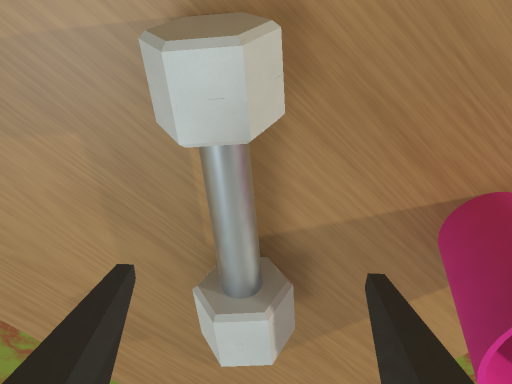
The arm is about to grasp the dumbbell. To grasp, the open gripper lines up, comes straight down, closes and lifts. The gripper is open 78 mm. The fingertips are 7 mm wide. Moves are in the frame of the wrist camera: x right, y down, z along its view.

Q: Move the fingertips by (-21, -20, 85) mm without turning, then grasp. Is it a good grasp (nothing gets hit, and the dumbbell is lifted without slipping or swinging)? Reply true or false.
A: true

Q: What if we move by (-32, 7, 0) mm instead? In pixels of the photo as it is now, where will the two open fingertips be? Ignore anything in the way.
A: (38, 292) and (270, 301)
